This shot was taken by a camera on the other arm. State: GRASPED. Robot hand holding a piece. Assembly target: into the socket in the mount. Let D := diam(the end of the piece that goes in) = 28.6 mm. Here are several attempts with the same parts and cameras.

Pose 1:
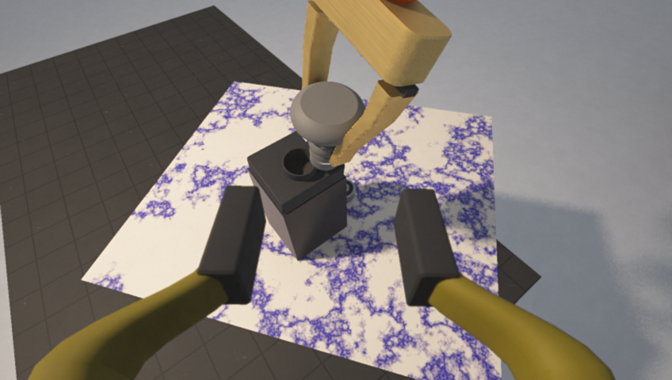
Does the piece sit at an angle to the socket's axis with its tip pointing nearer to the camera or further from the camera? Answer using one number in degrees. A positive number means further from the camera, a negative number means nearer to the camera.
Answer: 0
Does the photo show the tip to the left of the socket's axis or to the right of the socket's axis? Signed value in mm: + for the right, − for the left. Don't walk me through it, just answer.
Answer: 23.5
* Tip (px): x=325, y=158
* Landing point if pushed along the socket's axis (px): x=325, y=159
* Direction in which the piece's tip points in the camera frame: [-0.07, 0.48, 0.88]
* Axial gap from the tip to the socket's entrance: 2.3 mm

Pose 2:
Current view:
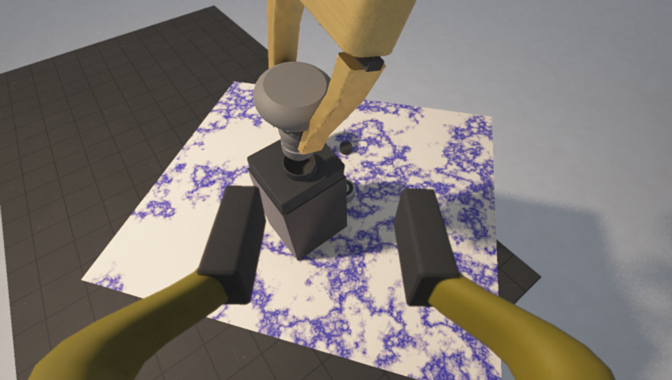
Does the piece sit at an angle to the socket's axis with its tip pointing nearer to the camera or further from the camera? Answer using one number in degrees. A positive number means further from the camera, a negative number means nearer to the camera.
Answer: 0
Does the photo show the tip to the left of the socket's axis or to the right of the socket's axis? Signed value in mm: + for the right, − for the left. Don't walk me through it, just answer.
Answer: -0.1
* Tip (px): x=298, y=147
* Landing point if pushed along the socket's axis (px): x=299, y=161
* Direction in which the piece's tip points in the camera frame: [-0.07, 0.48, 0.88]
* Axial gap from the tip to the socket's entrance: 21.2 mm

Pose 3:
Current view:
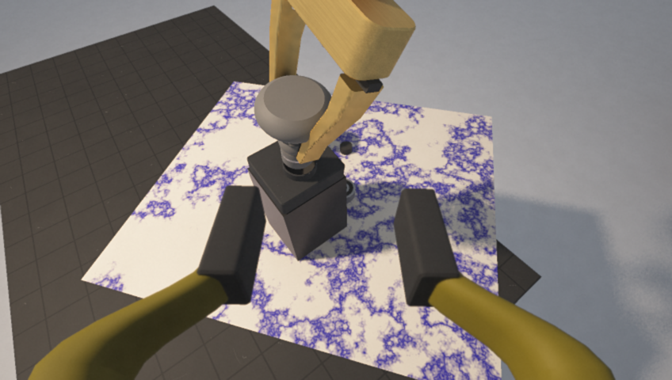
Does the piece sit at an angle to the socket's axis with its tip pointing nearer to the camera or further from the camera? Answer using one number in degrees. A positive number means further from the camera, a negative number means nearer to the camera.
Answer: 0
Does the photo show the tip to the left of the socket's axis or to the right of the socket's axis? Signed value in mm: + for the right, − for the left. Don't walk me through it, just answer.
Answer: -1.2
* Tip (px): x=297, y=156
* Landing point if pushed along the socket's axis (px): x=298, y=162
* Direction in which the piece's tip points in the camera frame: [-0.07, 0.48, 0.88]
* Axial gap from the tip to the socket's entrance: 10.8 mm

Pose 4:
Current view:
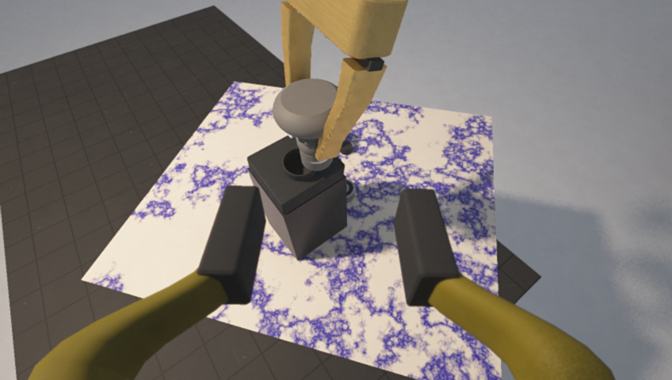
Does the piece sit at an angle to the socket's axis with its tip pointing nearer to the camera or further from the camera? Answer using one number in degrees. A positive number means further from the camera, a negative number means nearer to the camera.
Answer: -7
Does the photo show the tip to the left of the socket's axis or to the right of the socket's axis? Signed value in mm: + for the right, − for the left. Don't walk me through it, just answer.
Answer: 16.2
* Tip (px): x=317, y=159
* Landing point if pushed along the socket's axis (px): x=317, y=161
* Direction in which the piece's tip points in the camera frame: [0.03, 0.57, 0.82]
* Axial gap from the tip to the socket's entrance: 2.7 mm

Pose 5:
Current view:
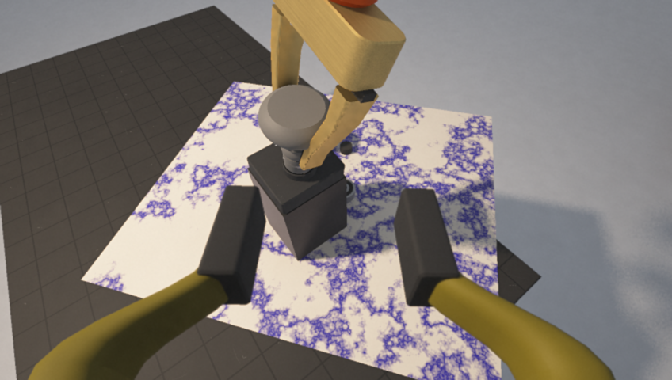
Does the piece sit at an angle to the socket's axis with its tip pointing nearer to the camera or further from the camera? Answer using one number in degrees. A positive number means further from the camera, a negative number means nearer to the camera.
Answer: 0
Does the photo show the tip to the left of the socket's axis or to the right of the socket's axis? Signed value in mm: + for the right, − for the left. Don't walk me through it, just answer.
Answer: 0.0
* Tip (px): x=299, y=161
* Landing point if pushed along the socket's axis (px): x=299, y=161
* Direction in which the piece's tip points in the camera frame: [-0.07, 0.48, 0.88]
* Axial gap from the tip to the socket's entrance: 0.2 mm

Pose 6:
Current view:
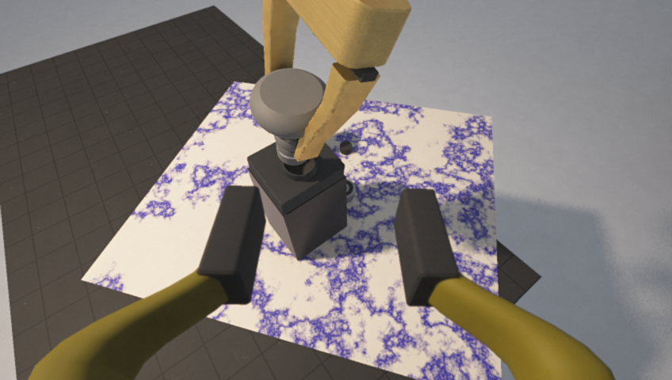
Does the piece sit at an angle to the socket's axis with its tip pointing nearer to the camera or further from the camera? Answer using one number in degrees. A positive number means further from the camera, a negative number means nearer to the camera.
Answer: 1
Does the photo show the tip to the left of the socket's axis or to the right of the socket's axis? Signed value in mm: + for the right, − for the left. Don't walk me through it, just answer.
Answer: -4.5
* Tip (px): x=293, y=152
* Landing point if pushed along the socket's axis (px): x=294, y=163
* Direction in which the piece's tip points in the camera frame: [-0.10, 0.47, 0.88]
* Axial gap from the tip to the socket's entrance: 18.0 mm

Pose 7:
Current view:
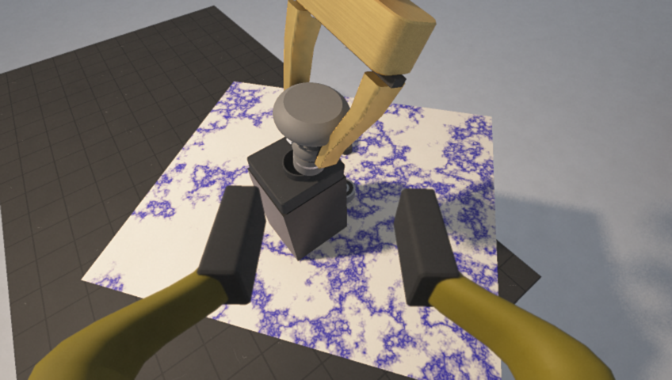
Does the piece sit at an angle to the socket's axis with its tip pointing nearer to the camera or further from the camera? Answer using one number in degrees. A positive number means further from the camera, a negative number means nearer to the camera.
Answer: -4
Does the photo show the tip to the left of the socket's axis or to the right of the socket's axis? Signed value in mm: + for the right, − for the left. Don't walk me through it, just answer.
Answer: 8.8
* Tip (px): x=309, y=163
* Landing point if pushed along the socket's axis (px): x=309, y=167
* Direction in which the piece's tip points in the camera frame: [-0.11, 0.54, 0.83]
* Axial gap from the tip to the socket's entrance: 5.9 mm

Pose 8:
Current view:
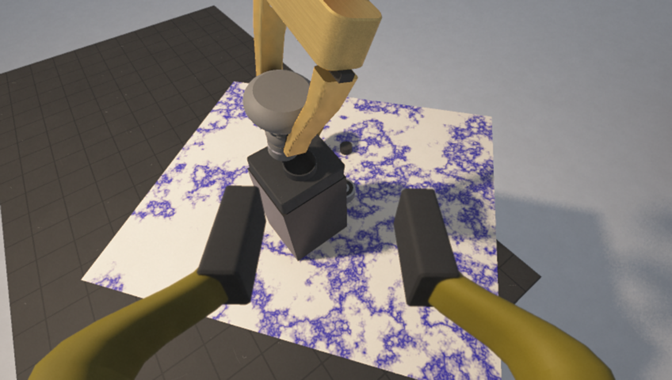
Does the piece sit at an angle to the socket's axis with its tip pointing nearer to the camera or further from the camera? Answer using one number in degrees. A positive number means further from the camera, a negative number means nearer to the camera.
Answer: 0
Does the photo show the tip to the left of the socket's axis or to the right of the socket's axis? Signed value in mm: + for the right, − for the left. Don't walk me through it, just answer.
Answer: -13.5
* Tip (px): x=283, y=149
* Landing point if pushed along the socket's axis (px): x=284, y=152
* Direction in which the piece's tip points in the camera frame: [-0.13, 0.48, 0.87]
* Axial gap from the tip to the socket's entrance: 4.9 mm
